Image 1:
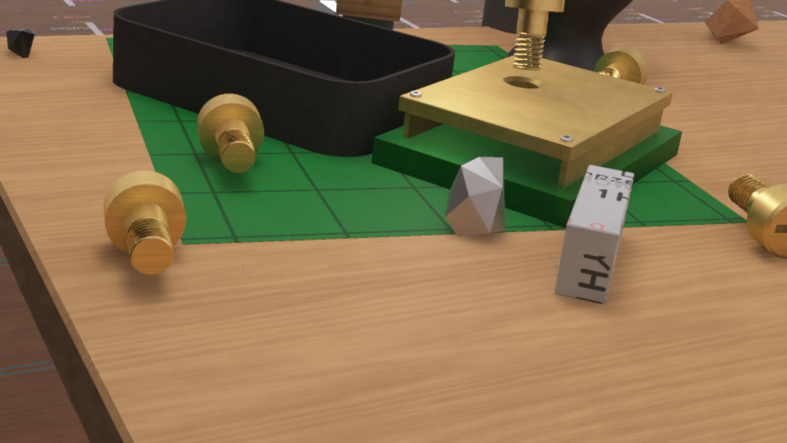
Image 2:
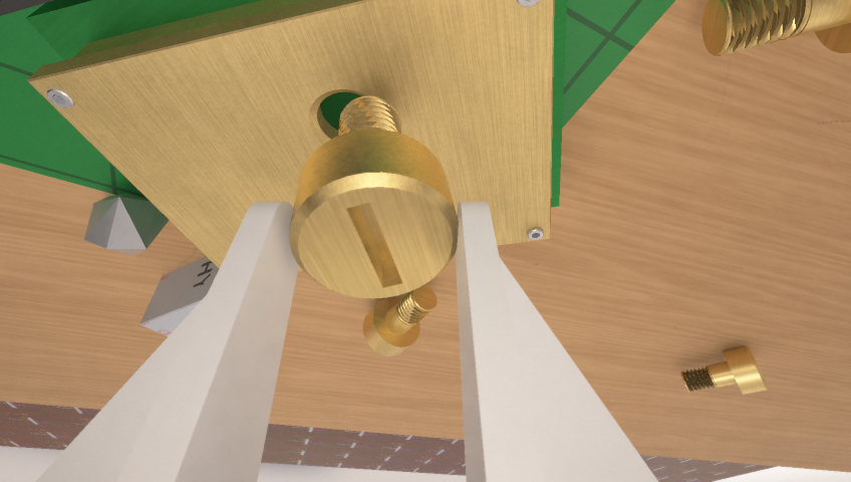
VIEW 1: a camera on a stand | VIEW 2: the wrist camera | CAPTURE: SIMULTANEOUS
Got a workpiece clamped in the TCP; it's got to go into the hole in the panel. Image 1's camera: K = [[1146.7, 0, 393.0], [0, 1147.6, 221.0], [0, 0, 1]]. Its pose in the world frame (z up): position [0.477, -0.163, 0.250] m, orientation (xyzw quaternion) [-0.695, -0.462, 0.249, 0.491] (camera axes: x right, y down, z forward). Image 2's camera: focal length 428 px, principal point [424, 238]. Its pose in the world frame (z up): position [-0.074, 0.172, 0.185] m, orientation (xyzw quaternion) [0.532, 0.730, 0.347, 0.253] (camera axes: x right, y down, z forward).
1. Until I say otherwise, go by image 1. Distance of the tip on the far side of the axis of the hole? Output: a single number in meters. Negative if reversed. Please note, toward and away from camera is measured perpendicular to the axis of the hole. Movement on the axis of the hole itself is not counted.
0.0080
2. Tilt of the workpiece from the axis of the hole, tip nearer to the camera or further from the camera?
Nearer
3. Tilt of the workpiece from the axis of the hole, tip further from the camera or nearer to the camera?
Nearer
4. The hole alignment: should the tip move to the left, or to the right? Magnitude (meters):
0.0007 m left
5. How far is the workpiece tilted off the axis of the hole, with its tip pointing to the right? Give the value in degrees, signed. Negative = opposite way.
2
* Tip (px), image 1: [526, 68]
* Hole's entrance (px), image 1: [523, 82]
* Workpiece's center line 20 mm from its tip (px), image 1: [531, 30]
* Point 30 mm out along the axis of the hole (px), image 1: [532, 25]
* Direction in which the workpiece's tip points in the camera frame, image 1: [-0.09, 0.97, 0.22]
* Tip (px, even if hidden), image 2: [370, 123]
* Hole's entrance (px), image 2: [348, 124]
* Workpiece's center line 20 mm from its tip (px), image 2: [372, 166]
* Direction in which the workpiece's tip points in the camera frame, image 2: [-0.12, -0.68, 0.73]
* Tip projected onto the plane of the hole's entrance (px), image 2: [371, 111]
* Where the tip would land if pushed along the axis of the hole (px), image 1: [525, 78]
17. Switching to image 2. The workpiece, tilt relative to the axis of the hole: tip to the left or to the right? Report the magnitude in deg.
5° left
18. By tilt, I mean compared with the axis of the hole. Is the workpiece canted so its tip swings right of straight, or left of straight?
Left
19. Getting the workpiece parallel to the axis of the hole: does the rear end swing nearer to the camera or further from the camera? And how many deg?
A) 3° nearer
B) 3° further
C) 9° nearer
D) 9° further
D
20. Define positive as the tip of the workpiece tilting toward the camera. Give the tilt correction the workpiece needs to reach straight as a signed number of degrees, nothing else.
9
